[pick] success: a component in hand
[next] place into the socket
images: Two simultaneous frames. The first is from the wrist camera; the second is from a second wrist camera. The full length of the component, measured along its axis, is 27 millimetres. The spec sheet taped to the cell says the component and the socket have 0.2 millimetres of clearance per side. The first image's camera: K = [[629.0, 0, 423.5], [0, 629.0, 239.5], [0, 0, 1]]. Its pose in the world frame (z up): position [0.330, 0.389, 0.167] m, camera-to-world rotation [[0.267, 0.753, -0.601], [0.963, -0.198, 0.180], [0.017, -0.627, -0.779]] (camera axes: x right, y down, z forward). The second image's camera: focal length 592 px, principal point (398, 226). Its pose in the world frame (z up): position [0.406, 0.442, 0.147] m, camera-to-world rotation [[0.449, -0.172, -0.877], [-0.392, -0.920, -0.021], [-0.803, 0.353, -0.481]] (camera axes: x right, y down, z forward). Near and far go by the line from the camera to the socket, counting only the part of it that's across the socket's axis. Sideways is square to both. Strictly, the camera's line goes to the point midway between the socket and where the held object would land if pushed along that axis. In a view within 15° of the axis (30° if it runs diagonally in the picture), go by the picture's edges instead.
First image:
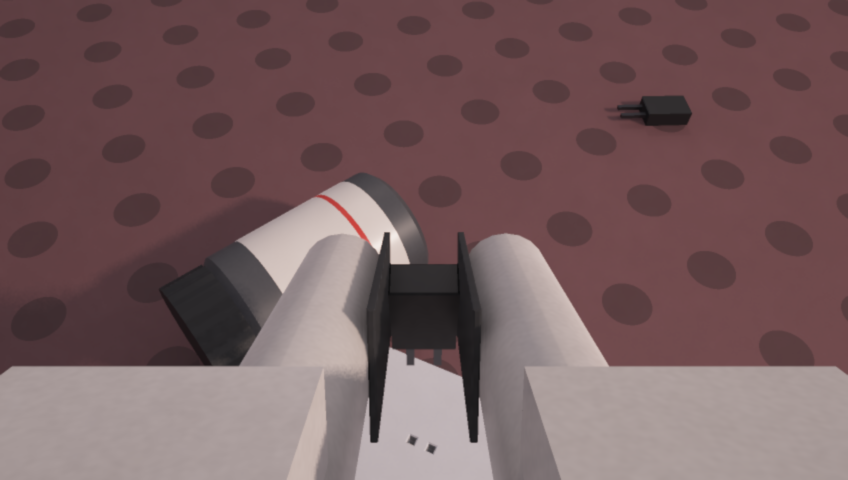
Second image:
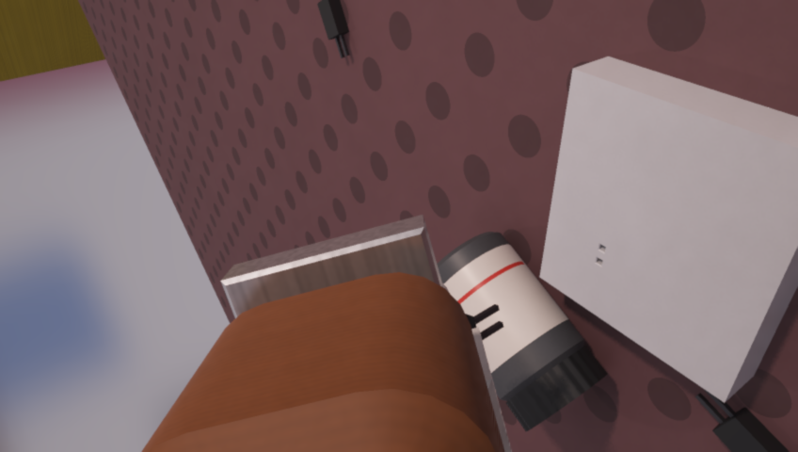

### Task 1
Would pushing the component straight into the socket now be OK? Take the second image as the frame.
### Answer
Not yet. Turn the component 24.2° clockwise, as seen from its tail end. Then push it straight in.
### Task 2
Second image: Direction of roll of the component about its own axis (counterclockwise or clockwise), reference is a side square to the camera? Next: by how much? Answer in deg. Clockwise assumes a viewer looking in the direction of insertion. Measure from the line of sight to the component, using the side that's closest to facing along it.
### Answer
clockwise, 31.3°
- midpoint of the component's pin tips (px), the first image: (423, 361)
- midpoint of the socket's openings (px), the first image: (421, 444)
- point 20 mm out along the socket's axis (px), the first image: (422, 410)
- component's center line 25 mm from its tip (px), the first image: (423, 286)
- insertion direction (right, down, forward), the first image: [-0.02, 0.63, 0.78]
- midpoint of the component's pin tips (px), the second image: (499, 315)
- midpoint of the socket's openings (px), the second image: (600, 255)
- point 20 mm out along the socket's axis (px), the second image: (555, 281)
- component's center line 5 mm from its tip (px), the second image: (485, 323)
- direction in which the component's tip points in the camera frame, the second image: [0.80, -0.37, 0.47]
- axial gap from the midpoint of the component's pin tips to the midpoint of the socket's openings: 42.6 mm
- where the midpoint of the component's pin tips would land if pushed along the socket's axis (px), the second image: (600, 255)
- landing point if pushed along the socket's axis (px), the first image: (421, 444)
